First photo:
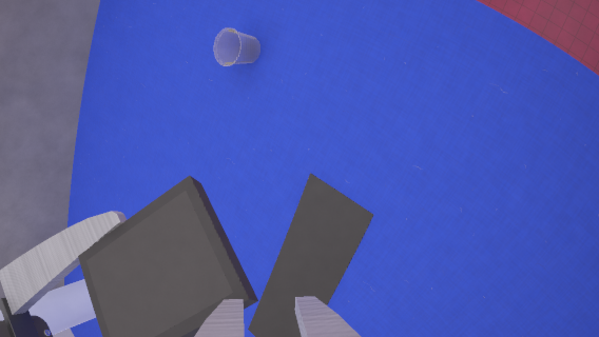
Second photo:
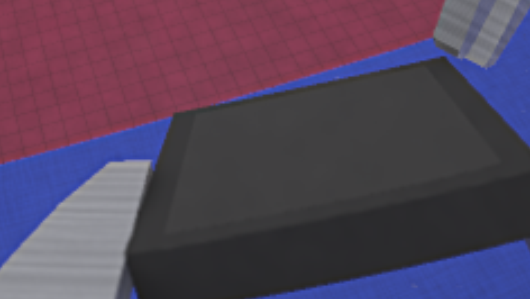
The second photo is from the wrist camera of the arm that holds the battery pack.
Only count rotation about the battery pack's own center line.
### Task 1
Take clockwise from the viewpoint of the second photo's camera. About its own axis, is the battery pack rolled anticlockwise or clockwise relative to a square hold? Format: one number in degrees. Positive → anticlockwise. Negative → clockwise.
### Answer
11
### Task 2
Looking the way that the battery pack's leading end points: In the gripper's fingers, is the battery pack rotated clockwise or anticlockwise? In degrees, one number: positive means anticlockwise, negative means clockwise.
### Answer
11
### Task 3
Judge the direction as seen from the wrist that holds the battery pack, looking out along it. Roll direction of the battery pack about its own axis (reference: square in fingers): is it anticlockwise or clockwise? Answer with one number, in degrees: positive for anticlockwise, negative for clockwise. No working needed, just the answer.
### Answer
11
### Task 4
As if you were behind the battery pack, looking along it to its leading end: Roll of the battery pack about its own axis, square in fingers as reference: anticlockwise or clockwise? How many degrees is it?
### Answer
11° anticlockwise
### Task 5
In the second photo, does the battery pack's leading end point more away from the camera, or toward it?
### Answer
Away
